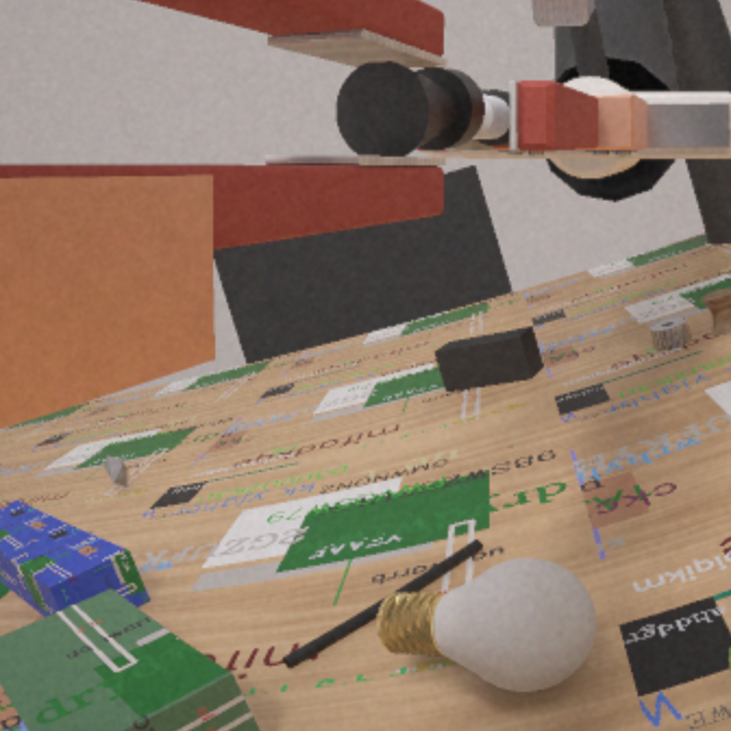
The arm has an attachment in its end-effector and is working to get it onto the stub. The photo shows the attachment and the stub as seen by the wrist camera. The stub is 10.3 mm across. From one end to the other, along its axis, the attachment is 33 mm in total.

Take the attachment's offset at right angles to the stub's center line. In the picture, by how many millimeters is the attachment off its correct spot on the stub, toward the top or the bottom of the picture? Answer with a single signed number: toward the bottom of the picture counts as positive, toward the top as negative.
-1.0 mm

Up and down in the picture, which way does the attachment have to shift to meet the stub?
Down

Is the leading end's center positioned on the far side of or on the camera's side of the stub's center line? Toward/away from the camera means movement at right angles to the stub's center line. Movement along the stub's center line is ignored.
Far side

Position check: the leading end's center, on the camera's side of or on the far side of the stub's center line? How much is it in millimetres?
Far side, 1.3 mm

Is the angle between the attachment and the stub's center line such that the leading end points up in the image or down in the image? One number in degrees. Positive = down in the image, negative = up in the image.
-3

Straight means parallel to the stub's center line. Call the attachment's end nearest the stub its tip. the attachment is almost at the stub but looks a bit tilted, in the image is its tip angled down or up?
its tip is angled up.
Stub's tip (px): (468, 115)
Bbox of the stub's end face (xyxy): [453, 99, 484, 131]
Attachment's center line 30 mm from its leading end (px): (388, 111)
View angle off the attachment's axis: 20 deg
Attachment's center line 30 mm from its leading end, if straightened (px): (389, 102)
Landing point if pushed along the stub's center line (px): (464, 110)
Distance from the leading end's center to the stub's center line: 1.6 mm
